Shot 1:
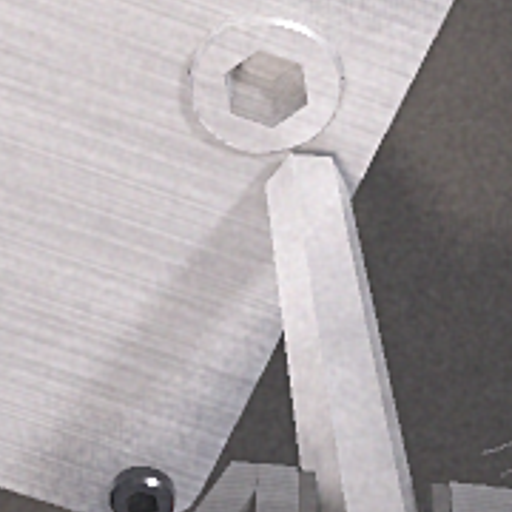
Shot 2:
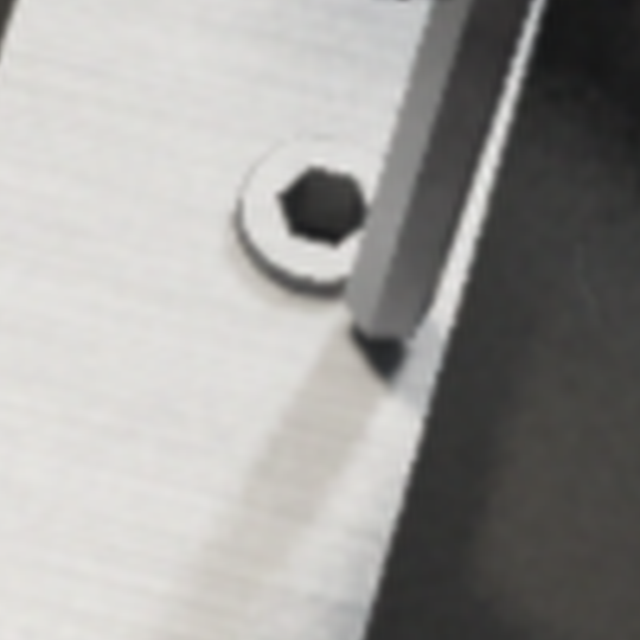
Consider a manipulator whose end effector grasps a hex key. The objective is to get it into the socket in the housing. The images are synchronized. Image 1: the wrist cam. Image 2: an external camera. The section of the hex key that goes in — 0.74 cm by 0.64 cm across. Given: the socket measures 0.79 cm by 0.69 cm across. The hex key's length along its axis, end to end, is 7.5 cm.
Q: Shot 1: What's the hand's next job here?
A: Tilt the hex key's tail end 4° left and 3° away from the camera, pivoting on its tip. Twist it 16° clockwise, as seen from its tail end. Shift the hex key 3.4 mm left and 9.6 mm toward the camera. Then push it straight in.
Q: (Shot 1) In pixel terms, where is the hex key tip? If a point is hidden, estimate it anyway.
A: (306, 184)
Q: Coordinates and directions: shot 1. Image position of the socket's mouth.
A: (266, 89)
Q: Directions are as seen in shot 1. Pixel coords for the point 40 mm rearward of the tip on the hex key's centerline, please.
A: (355, 469)
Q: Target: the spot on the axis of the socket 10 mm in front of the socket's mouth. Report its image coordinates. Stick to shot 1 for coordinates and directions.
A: (266, 147)
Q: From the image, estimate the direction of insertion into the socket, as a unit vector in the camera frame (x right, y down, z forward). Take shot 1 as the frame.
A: [0.08, -0.49, 0.87]
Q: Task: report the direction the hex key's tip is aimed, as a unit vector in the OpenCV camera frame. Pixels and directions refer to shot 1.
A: [0.02, -0.44, 0.90]
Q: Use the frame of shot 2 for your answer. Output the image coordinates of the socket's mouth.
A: (323, 206)
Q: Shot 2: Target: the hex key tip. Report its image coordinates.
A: (387, 305)
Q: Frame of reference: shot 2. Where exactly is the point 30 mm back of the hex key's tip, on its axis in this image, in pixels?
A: (461, 69)
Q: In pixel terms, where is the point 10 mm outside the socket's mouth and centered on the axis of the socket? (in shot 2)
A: (338, 136)
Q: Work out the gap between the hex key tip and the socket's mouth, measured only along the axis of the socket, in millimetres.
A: 0.4 mm
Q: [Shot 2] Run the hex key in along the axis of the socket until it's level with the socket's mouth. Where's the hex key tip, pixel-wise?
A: (386, 308)
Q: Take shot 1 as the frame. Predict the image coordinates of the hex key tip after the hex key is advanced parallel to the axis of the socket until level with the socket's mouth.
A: (306, 182)
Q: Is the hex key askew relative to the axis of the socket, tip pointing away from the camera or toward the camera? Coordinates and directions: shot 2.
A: Toward
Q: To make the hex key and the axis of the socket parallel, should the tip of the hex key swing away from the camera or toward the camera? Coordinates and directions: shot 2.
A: Away
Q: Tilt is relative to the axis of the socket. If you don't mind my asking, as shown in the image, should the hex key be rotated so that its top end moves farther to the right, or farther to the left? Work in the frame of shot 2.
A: Its top end should move 2° farther to the left.
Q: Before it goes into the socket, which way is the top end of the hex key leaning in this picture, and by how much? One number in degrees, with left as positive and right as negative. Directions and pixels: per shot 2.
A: -2°
